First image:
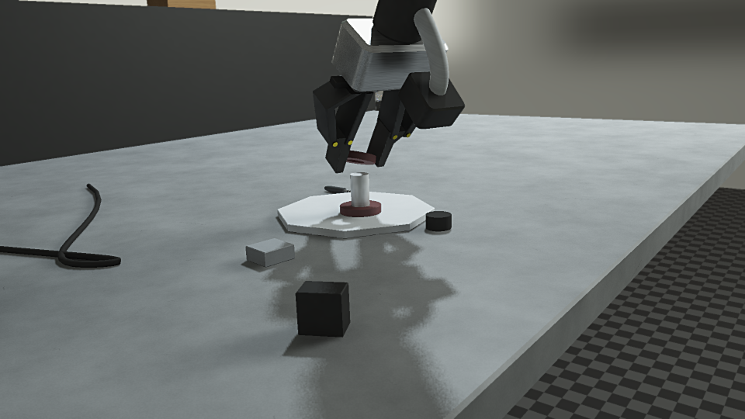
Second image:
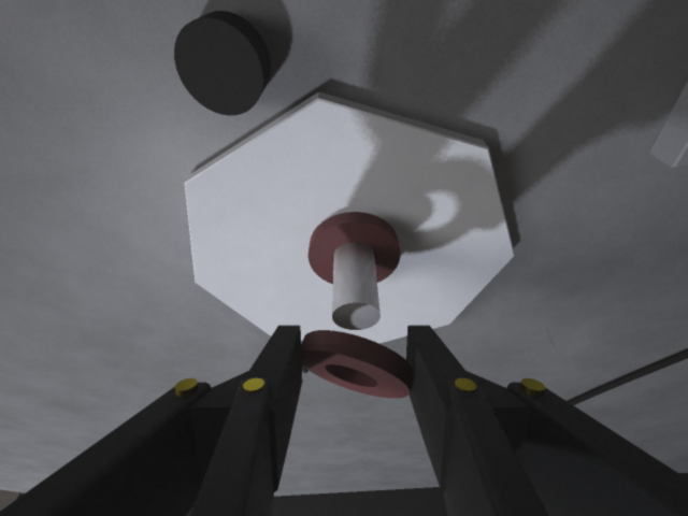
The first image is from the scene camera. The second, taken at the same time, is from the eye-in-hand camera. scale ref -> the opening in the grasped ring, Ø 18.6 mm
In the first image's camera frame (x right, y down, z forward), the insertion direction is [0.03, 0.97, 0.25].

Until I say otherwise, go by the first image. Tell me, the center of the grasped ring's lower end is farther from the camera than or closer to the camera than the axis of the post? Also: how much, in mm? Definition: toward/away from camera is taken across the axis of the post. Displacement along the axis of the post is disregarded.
farther, 6.5 mm

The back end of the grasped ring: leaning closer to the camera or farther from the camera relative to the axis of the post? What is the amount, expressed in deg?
farther, 17 degrees

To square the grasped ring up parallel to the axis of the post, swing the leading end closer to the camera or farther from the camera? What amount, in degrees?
farther, 17 degrees

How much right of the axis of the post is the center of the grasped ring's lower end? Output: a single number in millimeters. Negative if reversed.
-4.0

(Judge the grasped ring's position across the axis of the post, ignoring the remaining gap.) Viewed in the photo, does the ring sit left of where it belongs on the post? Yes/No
Yes

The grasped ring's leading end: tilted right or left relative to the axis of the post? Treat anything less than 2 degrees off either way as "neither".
left

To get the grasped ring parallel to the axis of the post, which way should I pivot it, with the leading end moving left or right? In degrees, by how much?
right, 10 degrees

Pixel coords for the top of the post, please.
[359, 174]

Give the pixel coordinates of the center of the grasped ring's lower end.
[354, 161]

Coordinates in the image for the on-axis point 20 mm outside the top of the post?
[358, 152]

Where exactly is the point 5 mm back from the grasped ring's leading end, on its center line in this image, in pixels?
[355, 155]

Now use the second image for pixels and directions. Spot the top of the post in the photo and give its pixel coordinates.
[356, 317]

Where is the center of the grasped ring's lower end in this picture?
[356, 356]

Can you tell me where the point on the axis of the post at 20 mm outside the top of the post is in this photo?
[357, 371]

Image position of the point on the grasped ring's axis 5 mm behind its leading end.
[352, 370]

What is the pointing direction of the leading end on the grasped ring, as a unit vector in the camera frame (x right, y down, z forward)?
[0.30, -0.78, 0.55]

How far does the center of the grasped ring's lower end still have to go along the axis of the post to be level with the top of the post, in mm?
11.2 mm

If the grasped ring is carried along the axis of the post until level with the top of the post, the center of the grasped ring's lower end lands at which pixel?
[355, 328]

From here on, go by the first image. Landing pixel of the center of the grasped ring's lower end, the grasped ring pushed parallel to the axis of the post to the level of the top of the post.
[355, 172]
